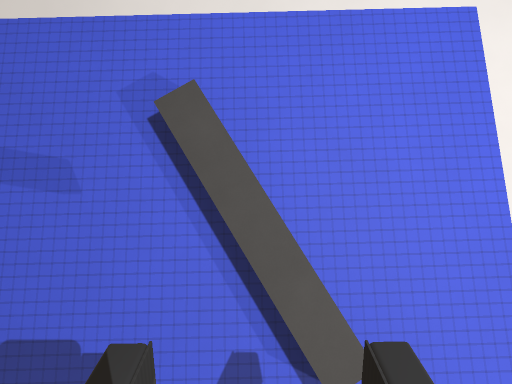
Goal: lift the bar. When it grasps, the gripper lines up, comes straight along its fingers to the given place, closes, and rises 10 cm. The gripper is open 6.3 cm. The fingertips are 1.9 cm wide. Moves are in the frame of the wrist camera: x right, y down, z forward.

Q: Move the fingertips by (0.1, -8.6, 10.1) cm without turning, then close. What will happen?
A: The fingers miss it, and close on air.

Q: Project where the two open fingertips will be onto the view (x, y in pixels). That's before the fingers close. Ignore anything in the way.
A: (205, 138) and (311, 137)

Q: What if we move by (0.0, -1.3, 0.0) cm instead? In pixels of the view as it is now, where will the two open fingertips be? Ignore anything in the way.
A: (154, 325) and (362, 324)
